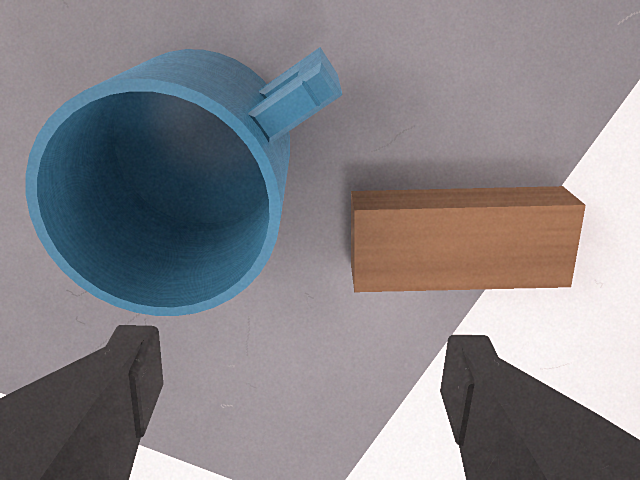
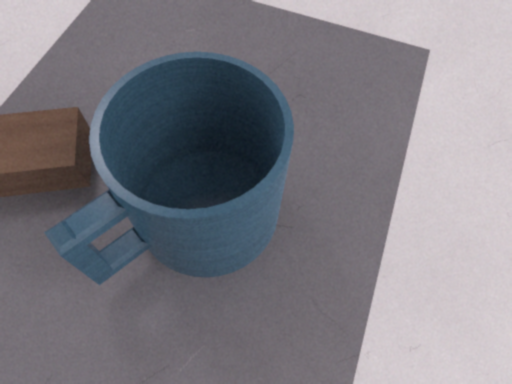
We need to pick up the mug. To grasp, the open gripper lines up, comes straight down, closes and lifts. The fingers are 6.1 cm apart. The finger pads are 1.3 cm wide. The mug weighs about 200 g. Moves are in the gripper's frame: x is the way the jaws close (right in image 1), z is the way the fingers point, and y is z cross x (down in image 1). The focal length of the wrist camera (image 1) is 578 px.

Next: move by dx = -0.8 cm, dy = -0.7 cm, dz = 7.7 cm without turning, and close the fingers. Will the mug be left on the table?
No.

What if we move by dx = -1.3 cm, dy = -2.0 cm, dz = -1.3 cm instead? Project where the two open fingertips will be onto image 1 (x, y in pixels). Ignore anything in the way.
[66, 302] and [403, 312]

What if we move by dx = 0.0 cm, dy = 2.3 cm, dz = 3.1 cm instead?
[194, 358] and [410, 364]
